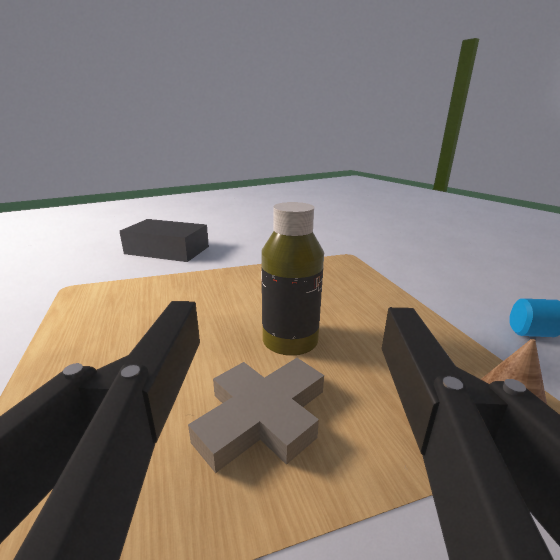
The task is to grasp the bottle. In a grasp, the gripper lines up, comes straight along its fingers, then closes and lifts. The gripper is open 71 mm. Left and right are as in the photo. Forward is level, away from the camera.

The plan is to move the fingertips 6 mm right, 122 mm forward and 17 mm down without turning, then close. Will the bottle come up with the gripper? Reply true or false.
true
